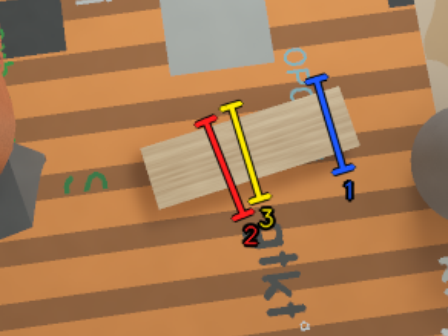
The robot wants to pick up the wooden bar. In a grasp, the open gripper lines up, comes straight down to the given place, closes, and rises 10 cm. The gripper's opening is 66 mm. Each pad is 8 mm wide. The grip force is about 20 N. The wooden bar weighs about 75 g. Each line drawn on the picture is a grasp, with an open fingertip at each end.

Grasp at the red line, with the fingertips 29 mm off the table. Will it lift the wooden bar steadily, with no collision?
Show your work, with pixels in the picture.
Open fingertips: (205, 121) and (243, 215)
Way in: clear.
Between the pads: nothing. They close 9 mm short of it.
Answer: No
